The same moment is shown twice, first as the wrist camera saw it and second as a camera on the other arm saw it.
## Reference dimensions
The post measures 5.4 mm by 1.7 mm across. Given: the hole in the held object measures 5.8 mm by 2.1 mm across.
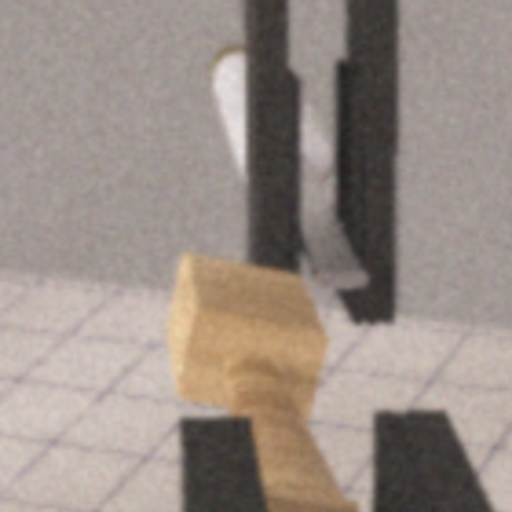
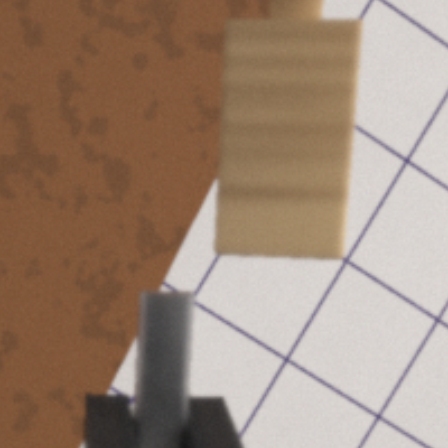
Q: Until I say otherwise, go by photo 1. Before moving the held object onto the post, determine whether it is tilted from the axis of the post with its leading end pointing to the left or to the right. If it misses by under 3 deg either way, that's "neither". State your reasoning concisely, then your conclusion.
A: Leading end at [234, 304]
50 mm back along its center line: [286, 482]
If it were straight, that would be at [274, 482]
The difference has a component of 11.0 px to the right
At about 13.67 px/mm, that's 11.0 / 13.67 = 0.8 mm
Its back end leans asin(0.8 / 50) = 1° that way, so its leading end points to the left
Answer: neither
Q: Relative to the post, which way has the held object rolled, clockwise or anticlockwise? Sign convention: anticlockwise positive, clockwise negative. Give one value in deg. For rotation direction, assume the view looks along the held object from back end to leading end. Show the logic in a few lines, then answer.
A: Across its leading end, its midline runs from [174, 292] to [294, 316]
Matched to the post, that would run from [172, 306] to [295, 302]
So it's rolled about 14° clockwise
Answer: -14
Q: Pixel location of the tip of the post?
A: [340, 280]
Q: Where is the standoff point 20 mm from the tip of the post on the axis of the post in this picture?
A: [365, 335]
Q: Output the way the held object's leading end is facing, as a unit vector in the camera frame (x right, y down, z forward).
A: [-0.05, -0.36, 0.93]
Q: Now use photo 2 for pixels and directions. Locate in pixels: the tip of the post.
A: [167, 292]
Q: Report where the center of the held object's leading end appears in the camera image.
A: [280, 251]
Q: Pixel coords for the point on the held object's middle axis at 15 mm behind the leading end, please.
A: [290, 89]
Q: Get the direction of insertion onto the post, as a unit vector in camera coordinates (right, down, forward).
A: [-0.03, 0.95, 0.31]
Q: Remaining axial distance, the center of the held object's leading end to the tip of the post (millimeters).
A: 4.0 mm
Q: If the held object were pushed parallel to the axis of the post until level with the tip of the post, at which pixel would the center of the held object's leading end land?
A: [276, 293]
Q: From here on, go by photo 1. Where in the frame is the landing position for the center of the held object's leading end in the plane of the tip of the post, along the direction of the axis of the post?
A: [232, 293]
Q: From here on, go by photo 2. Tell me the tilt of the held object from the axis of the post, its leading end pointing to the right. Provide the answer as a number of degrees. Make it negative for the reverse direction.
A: 1
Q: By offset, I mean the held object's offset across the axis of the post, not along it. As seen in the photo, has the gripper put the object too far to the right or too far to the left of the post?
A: It has put it too far to the right.
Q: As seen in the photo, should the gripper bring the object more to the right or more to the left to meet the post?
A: It should bring it more to the left.
